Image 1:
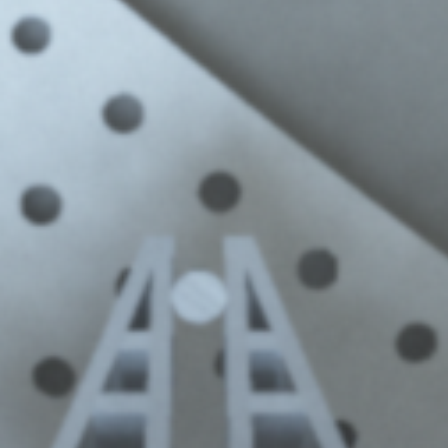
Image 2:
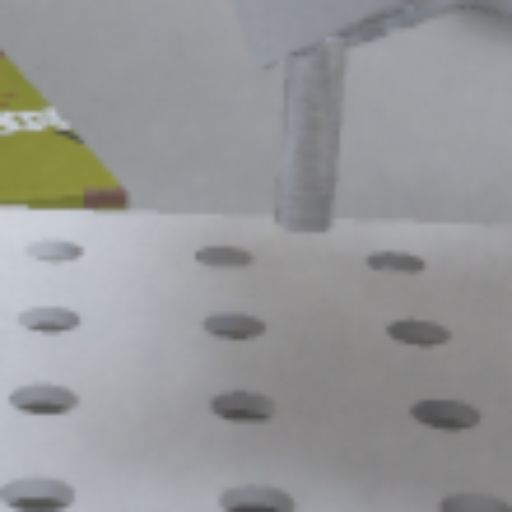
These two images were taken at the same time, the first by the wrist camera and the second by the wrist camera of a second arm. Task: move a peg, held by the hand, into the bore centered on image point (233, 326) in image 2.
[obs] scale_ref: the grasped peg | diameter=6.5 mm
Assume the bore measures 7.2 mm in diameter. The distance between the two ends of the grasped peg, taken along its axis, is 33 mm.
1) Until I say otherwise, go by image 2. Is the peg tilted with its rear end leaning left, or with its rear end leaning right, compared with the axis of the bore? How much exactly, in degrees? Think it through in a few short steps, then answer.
Tip at [303, 223]
10 mm back along its center line: [310, 139]
If it were straight, that would be at [310, 139]
The difference has a component of 0.0 px left
At about 9.05 px/mm, that's 0.0 / 9.05 = 0.0 mm
Its rear end leans asin(0.0 / 10) = 0° that way
Answer: 0°

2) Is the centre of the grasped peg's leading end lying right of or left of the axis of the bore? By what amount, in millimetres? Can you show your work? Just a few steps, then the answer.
Tip at [303, 223], bore at [233, 326]
Gap along the axis ≈ 10.2 mm
Pushed straight in, it lands at [297, 306]
Its miss has a component of 62.1 px right
Scale that way ≈ 8.86 px/mm
Offset = 62.1 / 8.86 = 7.0 mm
Answer: right, 7.0 mm

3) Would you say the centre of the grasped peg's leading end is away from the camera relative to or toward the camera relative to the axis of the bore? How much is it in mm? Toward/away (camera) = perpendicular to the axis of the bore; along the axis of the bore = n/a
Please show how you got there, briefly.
Tip at [303, 223], bore at [233, 326]
Gap along the axis ≈ 10.2 mm
Pushed straight in, it lands at [297, 306]
Its miss has a component of 24.5 px away from the camera
Scale that way ≈ 3.48 px/mm
Offset = 24.5 / 3.48 = 7.0 mm
Answer: away, 7.0 mm
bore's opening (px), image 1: [137, 286]
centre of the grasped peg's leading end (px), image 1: [199, 288]
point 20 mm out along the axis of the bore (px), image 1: [129, 289]
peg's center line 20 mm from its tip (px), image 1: [199, 293]
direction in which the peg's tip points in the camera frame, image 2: [-0.03, 0.93, 0.37]
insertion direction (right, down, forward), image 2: [-0.03, 0.93, 0.37]
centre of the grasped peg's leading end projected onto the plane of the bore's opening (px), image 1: [199, 287]
